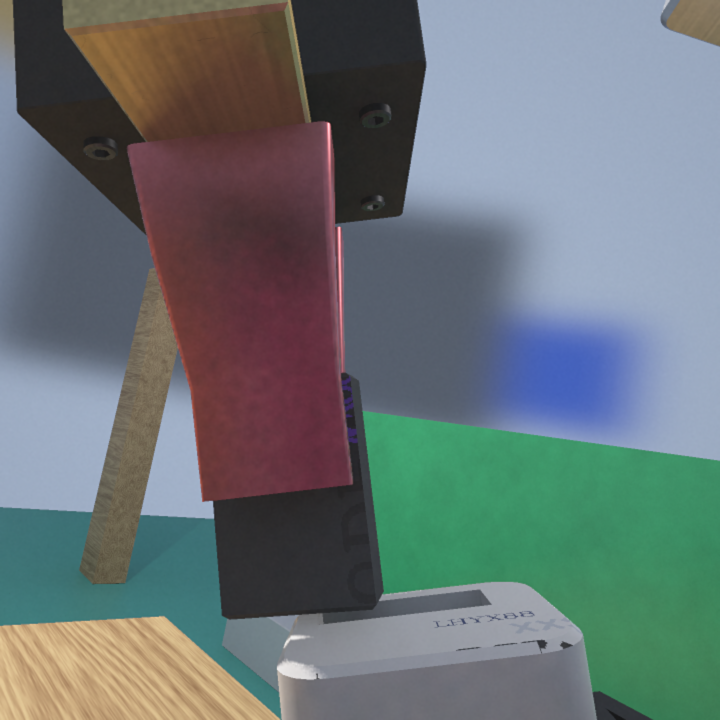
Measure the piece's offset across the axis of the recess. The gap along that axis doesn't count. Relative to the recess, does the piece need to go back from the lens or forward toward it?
Forward toward the lens, 1.8 mm.

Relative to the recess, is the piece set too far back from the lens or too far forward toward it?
Too far back from the lens, 1.8 mm.

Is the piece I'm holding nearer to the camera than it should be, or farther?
It's farther than it should be.

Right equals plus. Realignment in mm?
16.0 mm
